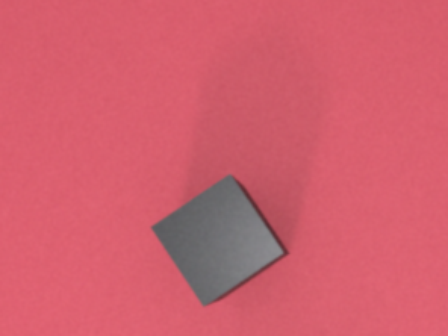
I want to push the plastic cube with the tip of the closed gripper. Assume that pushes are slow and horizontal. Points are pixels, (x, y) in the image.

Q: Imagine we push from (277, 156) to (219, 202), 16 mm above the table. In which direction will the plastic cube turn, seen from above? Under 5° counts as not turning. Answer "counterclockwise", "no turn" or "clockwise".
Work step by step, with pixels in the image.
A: In the image, it goes mostly left.
The center of mass is at (225, 241).
The push's line passes above the center of mass.
Pushing left, above the center of mass, turns it counterclockwise.
Answer: counterclockwise
